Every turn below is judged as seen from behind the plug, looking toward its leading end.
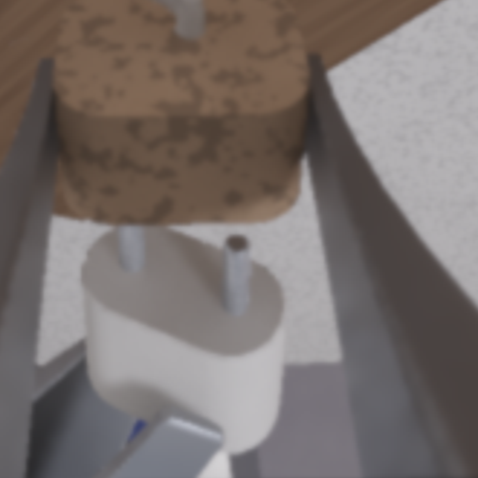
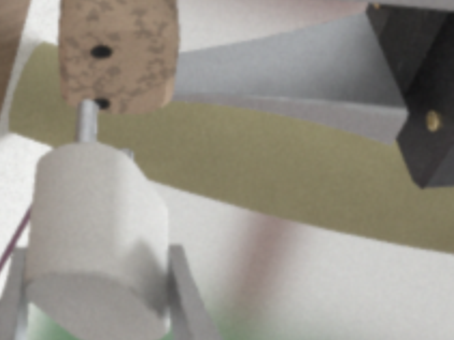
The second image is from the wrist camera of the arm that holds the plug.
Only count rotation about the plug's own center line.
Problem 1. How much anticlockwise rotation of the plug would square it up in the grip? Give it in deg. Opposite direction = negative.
-26
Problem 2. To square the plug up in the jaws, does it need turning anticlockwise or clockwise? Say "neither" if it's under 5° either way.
clockwise
